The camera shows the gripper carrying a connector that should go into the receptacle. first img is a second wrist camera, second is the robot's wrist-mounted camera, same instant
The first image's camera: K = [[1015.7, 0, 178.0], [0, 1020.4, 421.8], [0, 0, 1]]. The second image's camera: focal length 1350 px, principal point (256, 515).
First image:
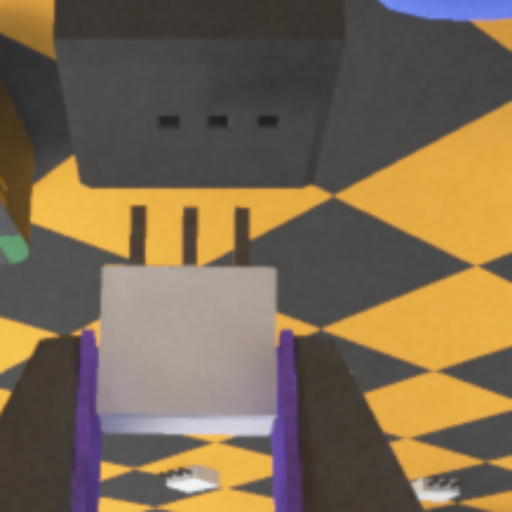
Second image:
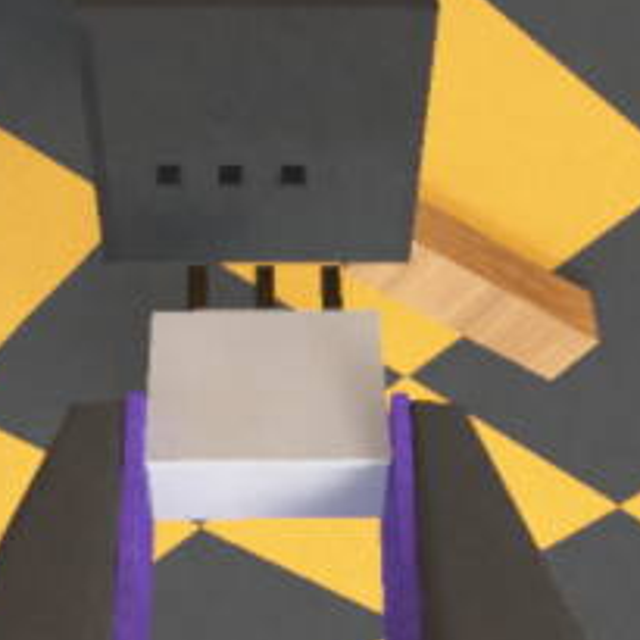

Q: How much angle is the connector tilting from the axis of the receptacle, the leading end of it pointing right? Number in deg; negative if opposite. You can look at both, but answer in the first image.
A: +1
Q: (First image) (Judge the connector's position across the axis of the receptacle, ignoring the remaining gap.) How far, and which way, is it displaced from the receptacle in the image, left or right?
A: 2.8 mm left
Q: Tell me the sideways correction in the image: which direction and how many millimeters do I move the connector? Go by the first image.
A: Right, 2.8 mm
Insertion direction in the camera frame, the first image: [0.01, -0.95, 0.30]
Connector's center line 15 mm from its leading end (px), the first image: (187, 354)
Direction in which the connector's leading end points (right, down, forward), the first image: [0.02, -0.96, 0.27]
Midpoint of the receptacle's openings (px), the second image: (229, 176)
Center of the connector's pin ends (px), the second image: (264, 273)
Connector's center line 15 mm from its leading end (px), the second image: (266, 416)
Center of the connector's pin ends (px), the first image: (190, 209)
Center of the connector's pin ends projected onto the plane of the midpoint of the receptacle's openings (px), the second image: (264, 184)
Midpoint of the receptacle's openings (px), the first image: (218, 122)
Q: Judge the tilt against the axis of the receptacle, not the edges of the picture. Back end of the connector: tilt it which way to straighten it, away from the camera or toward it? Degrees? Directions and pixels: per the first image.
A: Toward the camera, 2°
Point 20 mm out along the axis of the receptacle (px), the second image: (224, 358)
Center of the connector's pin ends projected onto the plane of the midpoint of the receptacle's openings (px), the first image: (190, 118)
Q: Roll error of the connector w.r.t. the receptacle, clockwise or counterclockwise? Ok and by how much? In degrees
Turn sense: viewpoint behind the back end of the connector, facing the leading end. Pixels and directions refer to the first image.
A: 0 degrees
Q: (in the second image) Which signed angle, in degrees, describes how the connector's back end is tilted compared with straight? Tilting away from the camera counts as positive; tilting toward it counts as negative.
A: -2°
